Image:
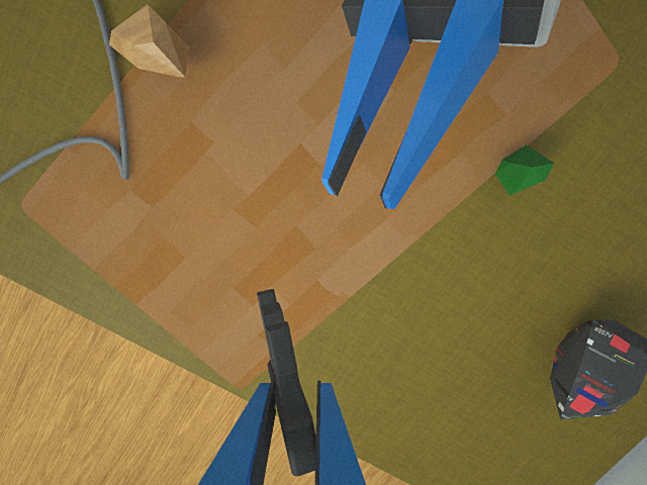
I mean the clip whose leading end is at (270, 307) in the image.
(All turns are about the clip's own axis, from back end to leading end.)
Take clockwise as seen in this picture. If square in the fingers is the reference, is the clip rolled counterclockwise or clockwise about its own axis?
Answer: Counterclockwise
